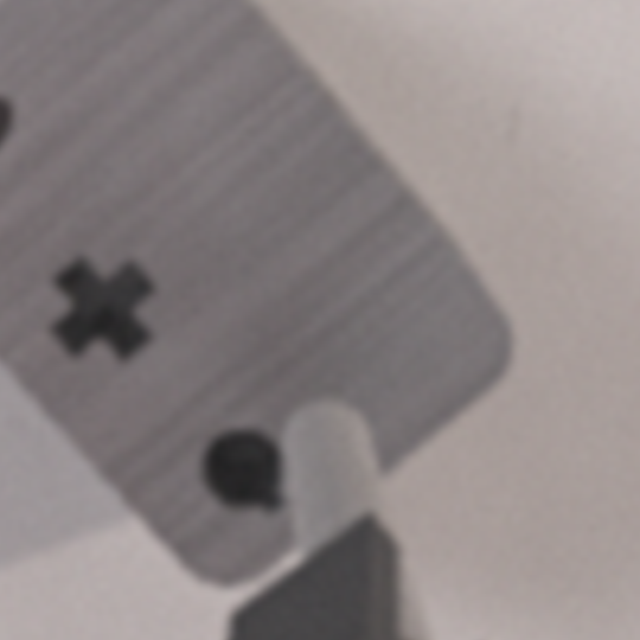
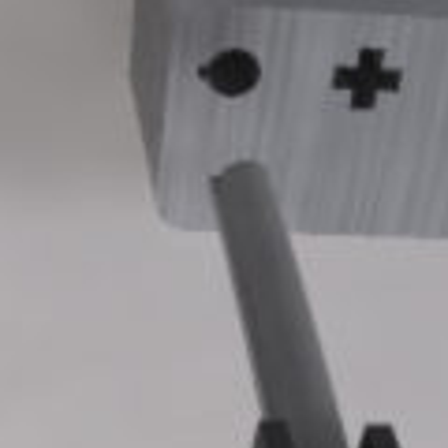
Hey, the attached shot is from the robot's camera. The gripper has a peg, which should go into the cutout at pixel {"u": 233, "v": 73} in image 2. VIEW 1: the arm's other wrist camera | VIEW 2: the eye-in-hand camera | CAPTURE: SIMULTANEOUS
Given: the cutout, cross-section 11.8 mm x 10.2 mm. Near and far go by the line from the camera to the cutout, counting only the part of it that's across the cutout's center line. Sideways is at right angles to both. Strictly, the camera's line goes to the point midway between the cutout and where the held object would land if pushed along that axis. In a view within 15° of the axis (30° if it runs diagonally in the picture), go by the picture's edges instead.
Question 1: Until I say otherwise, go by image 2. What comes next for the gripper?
Move the peg 4.3 mm right and 11.0 mm towards the camera. Then slide it straight in.
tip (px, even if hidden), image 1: x=324, y=441
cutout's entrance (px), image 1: x=242, y=468
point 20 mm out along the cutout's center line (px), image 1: x=245, y=514
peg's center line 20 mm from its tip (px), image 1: x=335, y=488
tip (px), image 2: x=243, y=181
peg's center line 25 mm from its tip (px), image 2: x=269, y=271
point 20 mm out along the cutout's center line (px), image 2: x=253, y=132
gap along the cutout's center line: 17.6 mm
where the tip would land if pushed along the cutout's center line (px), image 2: x=227, y=127
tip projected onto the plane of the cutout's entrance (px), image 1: x=317, y=405
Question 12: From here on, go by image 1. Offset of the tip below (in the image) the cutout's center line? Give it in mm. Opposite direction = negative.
-7.6
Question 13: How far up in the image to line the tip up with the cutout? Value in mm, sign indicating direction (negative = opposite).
-7.6
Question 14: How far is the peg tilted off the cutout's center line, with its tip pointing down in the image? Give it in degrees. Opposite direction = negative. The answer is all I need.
0
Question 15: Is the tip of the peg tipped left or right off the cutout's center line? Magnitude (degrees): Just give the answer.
0°
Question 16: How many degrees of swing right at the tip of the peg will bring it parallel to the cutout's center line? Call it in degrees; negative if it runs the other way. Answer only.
0
